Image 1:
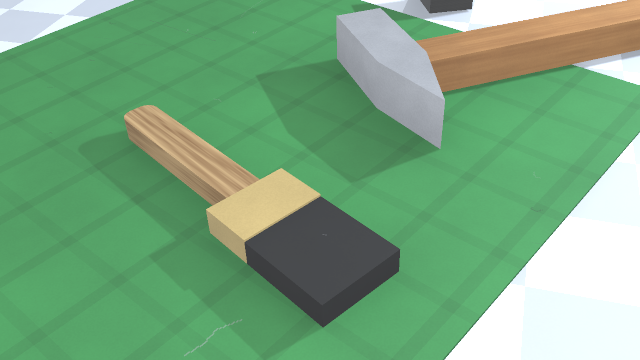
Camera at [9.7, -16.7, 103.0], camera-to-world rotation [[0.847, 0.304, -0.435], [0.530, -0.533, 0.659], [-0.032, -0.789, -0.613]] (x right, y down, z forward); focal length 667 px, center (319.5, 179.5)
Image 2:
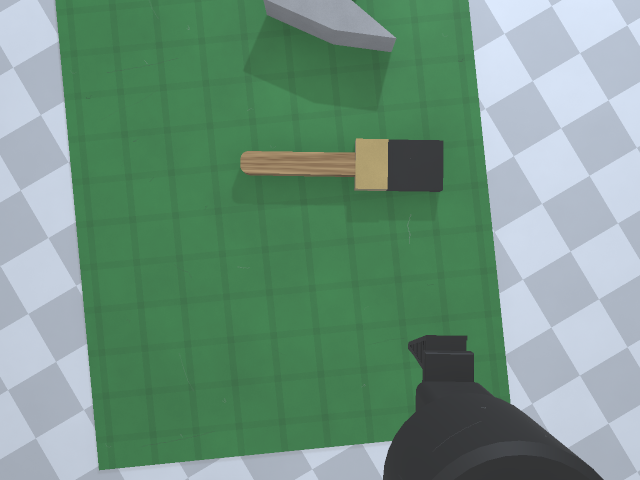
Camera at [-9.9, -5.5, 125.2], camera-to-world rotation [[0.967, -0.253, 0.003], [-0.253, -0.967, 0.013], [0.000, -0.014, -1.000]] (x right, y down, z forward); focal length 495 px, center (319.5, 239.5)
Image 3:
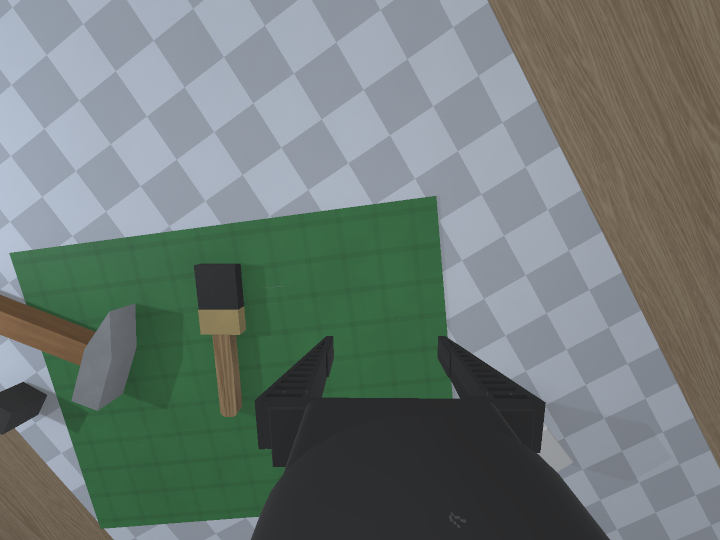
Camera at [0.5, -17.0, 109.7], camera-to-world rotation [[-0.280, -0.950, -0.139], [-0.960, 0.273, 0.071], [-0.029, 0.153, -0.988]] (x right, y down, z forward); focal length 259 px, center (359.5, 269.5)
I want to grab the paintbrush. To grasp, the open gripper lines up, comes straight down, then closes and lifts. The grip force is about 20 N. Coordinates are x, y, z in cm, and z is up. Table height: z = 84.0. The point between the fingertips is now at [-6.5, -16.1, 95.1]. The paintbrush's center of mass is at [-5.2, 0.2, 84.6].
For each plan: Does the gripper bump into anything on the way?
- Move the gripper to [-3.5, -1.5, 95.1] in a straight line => No
